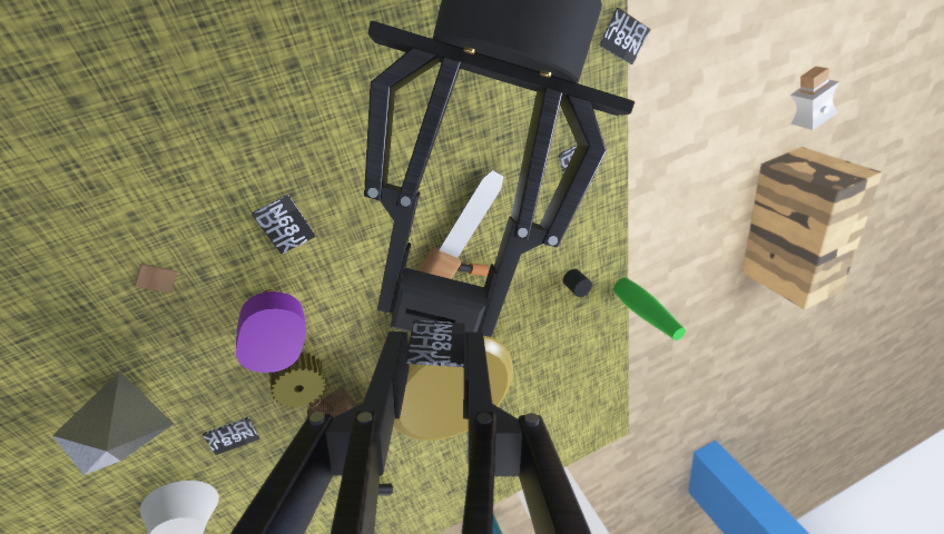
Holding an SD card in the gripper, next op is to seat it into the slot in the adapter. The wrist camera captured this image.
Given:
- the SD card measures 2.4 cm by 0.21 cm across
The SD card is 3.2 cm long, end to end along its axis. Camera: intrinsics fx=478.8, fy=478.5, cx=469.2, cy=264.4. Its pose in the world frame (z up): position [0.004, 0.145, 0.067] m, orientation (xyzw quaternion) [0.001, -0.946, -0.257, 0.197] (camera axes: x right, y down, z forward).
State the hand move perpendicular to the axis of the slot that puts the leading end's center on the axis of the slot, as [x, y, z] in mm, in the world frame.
[4.2, 0.9, -1.6]

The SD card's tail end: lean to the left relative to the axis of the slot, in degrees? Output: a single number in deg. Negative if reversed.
0

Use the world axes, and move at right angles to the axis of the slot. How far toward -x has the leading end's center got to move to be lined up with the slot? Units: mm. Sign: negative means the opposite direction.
-4

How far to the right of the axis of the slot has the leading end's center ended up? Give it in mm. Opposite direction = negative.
4

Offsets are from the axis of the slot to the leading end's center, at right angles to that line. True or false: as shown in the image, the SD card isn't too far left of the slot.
True

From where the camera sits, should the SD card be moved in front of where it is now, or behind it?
behind

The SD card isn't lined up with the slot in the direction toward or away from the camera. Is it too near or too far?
Too near

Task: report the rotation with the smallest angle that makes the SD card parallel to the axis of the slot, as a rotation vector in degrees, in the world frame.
[0, 0, 0]

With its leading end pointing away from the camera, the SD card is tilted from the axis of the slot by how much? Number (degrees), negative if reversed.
0

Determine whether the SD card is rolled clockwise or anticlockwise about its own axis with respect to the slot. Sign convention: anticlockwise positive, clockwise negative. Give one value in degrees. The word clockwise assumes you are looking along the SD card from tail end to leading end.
11

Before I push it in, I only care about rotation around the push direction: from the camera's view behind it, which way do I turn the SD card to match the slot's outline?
Clockwise

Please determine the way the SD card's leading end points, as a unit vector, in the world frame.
[-0.38, 0.09, -0.92]

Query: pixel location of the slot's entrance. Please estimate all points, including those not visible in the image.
(430, 317)

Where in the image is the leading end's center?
(439, 323)

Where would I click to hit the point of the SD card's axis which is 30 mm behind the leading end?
(435, 360)

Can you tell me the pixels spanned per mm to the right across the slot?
2.1

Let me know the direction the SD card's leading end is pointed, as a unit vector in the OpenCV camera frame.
[0.00, -0.41, 0.91]

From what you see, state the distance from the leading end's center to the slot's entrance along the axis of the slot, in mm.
7 mm

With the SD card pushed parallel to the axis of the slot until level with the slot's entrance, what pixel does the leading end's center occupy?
(439, 316)

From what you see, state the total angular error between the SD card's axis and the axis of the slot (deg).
0°
